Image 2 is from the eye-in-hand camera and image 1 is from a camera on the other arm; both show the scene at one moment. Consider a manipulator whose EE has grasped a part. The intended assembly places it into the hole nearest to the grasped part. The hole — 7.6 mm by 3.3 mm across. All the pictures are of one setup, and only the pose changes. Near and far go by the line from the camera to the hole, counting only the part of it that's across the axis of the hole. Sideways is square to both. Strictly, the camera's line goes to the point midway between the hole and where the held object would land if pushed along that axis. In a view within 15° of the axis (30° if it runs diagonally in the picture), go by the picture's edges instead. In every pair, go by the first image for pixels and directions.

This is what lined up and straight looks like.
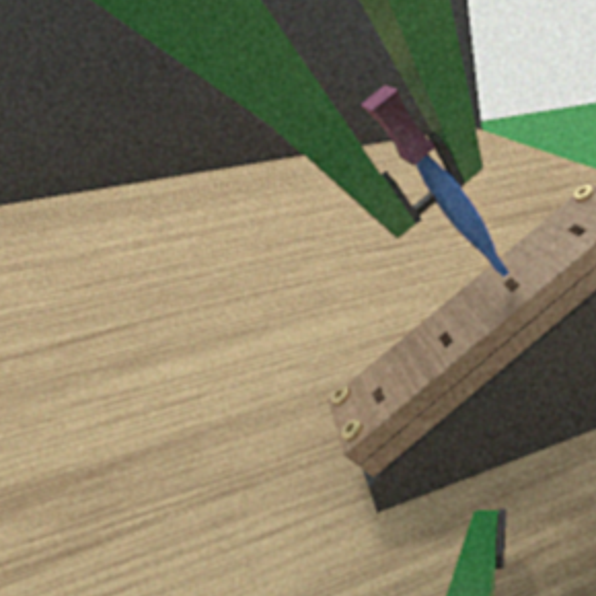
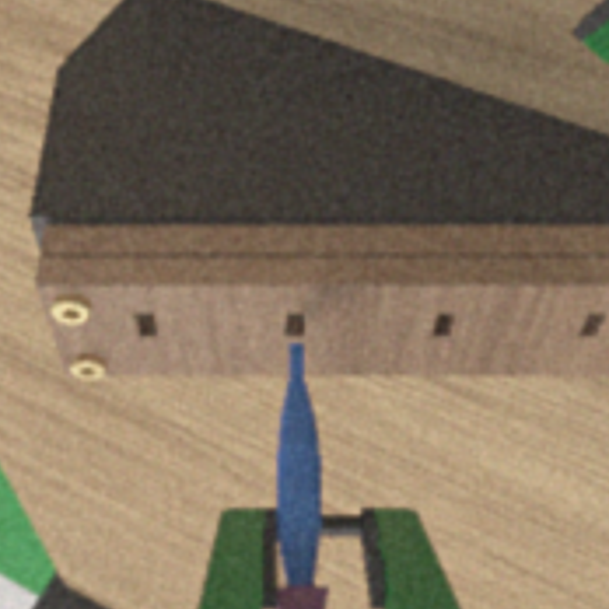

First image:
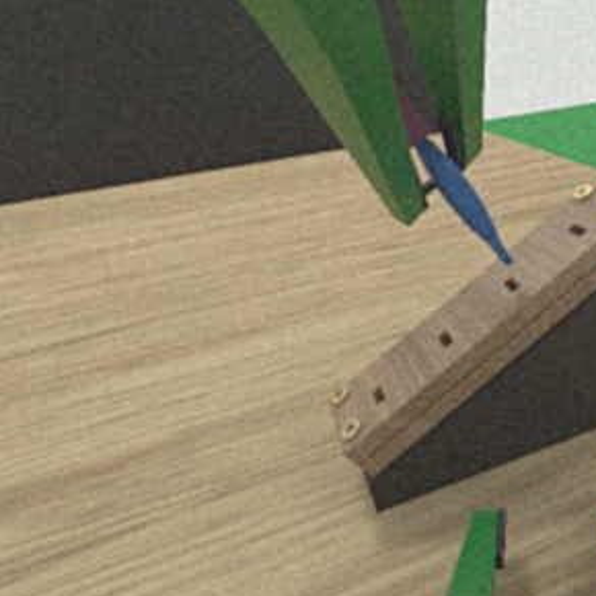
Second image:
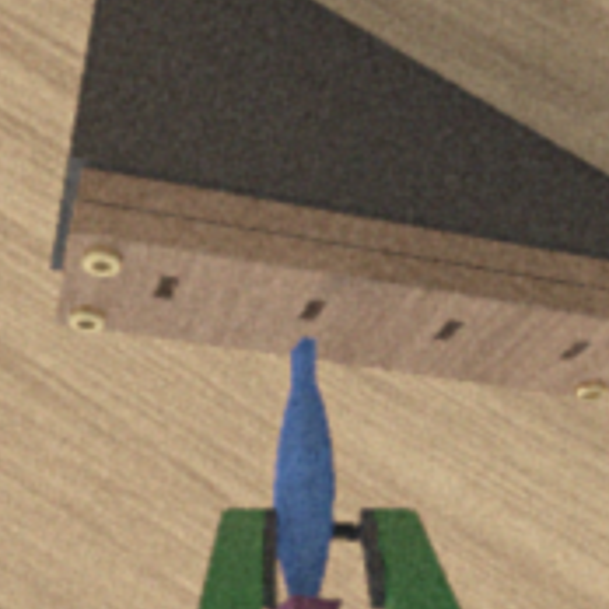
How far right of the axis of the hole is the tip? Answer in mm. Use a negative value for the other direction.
3
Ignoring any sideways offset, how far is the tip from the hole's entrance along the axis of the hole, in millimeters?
8 mm

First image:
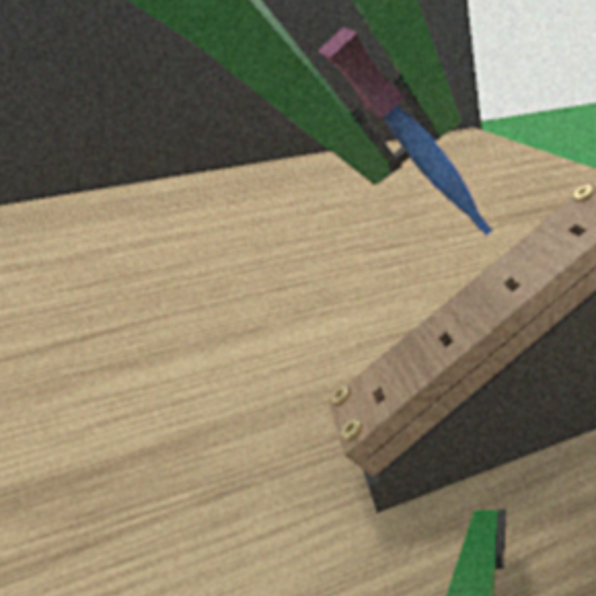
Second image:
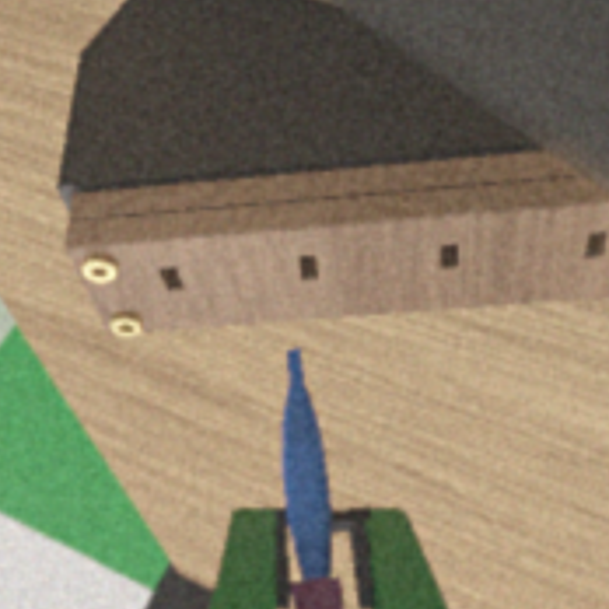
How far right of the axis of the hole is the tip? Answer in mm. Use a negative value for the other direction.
3
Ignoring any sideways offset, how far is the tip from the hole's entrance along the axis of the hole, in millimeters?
20 mm
